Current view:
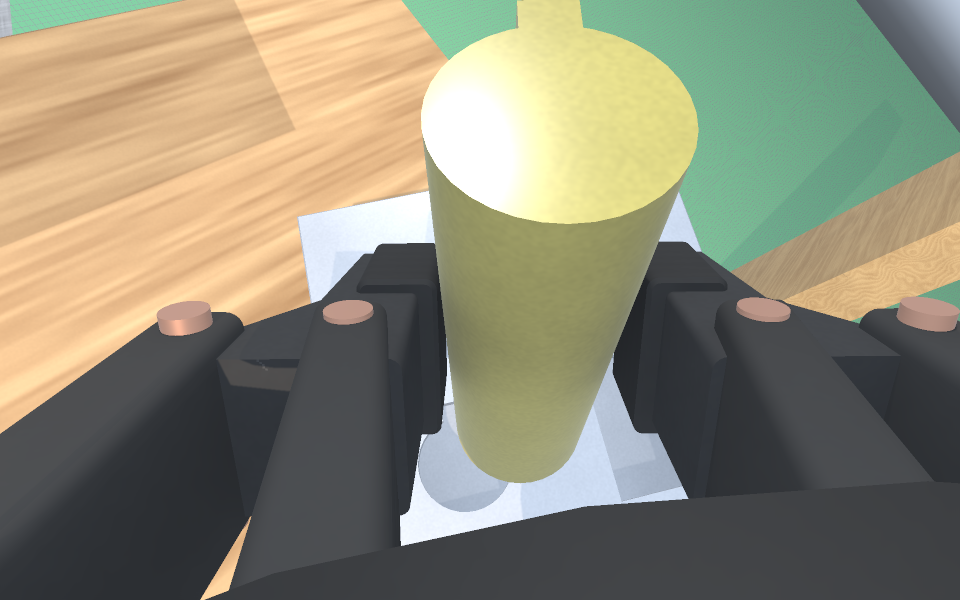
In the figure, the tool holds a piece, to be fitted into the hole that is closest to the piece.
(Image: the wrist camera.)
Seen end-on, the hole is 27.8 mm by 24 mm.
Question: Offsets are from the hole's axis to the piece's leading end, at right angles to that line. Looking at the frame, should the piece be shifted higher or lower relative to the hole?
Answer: Lower

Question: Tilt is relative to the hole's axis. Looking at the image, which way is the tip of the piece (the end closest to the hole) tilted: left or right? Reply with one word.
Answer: right

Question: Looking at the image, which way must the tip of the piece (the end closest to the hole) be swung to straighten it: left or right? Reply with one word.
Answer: left

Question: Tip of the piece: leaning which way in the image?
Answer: Right

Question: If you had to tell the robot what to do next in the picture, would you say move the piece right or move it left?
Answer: I'd say move it left.

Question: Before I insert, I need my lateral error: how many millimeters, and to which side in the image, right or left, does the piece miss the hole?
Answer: 10.0 mm, right

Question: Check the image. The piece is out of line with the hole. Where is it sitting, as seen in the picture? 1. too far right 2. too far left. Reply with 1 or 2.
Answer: 1

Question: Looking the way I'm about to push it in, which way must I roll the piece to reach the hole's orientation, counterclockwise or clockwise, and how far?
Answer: Counterclockwise, 13°.

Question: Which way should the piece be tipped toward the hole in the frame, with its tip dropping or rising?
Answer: rising

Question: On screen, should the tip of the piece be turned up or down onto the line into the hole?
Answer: up
